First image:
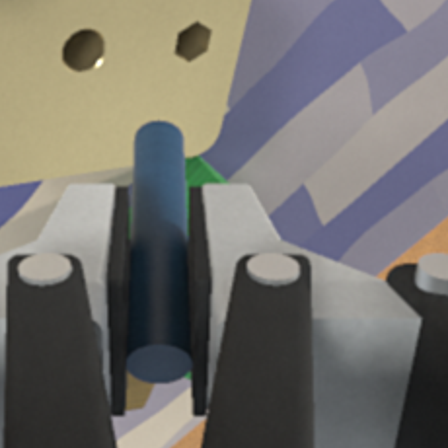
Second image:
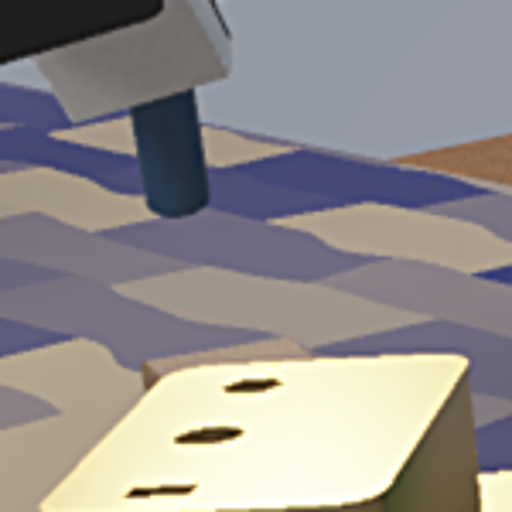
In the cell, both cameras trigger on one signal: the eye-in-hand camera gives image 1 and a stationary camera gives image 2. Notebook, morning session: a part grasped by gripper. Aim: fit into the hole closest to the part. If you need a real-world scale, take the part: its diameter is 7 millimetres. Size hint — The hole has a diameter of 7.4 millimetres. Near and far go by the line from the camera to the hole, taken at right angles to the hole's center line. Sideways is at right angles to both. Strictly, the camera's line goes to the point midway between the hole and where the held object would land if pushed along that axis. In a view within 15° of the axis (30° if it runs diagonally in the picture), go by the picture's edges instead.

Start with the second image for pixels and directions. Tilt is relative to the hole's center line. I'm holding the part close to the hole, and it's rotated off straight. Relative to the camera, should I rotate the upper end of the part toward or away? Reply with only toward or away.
away
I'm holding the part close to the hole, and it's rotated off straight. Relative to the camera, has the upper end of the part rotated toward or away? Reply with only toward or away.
toward
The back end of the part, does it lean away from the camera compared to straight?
No
